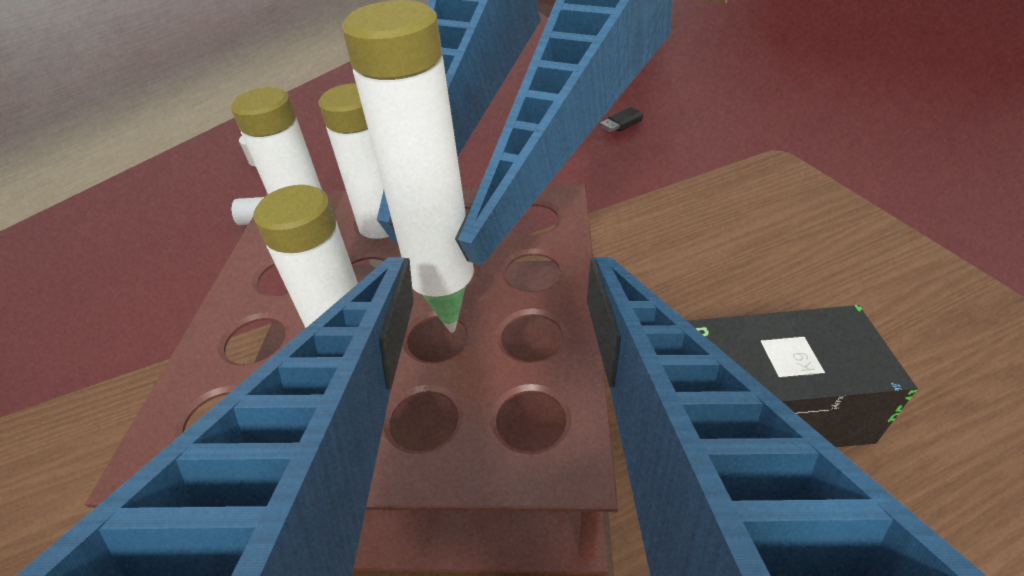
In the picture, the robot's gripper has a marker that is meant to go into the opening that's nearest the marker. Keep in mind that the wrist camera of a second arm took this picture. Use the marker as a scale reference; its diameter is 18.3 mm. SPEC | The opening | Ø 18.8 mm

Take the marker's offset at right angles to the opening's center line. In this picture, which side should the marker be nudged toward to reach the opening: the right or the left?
It should be nudged toward the left.

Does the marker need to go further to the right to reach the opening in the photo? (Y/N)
N

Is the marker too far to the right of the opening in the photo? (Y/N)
Y
